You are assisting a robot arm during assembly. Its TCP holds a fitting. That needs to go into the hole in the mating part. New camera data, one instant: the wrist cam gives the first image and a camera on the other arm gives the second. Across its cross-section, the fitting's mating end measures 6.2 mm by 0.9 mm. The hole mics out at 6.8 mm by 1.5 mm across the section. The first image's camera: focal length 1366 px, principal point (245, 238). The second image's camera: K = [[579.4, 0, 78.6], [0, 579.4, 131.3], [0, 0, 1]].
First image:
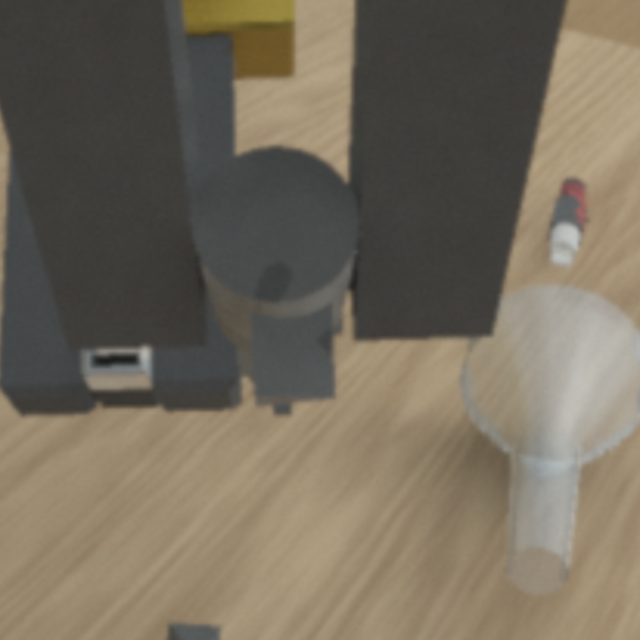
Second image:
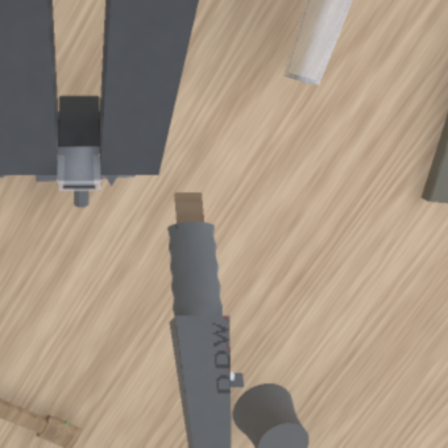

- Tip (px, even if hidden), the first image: (281, 371)
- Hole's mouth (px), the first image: (114, 360)
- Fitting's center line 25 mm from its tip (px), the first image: (280, 344)
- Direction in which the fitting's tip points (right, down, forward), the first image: [0.03, 0.24, 0.97]
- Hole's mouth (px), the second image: (79, 187)
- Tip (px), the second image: (187, 192)
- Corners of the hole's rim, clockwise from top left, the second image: (64, 185), (94, 185), (93, 188), (64, 188)
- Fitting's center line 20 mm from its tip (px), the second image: (195, 280)
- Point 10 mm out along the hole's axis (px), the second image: (79, 228)
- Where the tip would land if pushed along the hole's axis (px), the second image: (187, 192)
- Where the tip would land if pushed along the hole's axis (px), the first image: (281, 371)
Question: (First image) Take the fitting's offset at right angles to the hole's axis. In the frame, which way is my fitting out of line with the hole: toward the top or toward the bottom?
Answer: bottom
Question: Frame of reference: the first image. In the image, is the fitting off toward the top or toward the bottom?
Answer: Bottom
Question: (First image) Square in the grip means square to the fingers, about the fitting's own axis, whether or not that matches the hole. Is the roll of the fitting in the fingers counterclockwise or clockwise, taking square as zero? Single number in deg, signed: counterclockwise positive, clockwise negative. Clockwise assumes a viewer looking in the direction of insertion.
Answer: 0.0
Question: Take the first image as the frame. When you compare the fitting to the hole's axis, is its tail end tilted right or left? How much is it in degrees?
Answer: 0.0 degrees
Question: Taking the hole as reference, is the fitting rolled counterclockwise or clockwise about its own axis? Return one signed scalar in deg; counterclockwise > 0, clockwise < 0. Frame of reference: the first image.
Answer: 0.0
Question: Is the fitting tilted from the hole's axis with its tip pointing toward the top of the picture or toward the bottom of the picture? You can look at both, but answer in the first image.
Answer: Up
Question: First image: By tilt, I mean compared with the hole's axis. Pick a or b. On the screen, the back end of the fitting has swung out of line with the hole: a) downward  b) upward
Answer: a
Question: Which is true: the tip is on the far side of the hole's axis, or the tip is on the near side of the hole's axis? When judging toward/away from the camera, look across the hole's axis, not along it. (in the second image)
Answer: Far side
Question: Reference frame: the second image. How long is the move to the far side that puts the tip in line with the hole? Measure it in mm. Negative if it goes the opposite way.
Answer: -5.3
